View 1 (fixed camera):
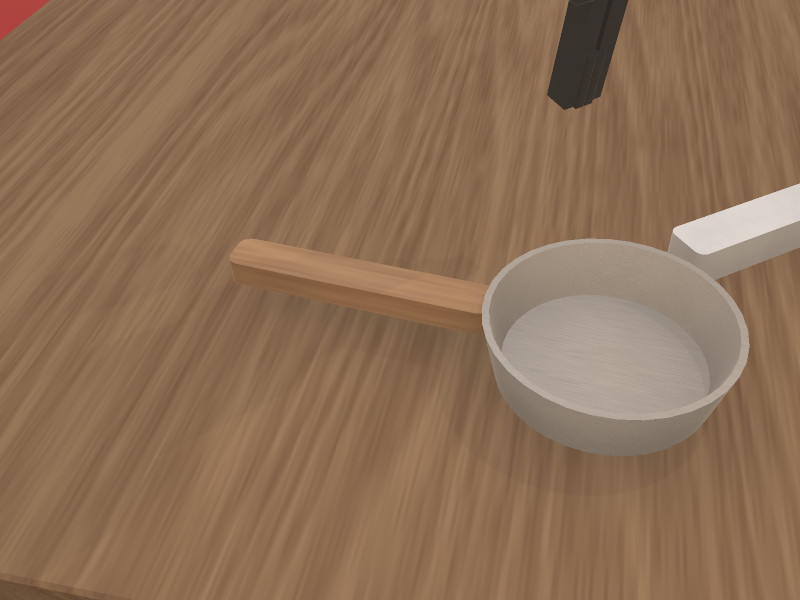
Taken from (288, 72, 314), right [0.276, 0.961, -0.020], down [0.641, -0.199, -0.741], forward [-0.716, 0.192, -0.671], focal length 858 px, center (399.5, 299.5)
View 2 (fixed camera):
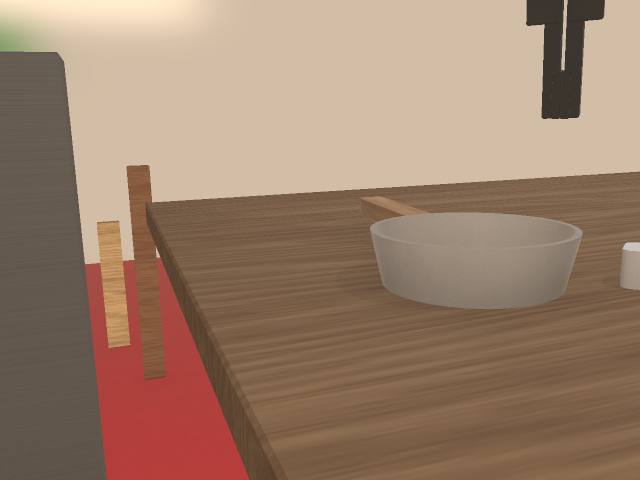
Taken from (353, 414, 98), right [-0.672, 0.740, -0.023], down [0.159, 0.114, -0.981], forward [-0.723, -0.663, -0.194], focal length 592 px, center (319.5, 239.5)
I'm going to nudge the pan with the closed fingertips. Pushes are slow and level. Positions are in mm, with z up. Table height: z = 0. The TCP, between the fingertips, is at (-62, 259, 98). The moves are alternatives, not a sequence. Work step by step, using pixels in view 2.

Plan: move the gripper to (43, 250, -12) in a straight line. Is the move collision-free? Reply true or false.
Path of the gripper's tip: (560, 117) to (469, 306)
Height above the table: 98 mm to -12 mm
After 130 mm, a finger hits the pan at (483, 279).
Answer: false

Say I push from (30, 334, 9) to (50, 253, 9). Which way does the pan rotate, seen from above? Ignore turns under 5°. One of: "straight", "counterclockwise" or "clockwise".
Center of mass: (460, 257)
Path: (630, 293) to (468, 276)
Looking along the push, its line passes 31 mm left of the center of mass.
Pushing on the left turns it clockwise.
Answer: clockwise
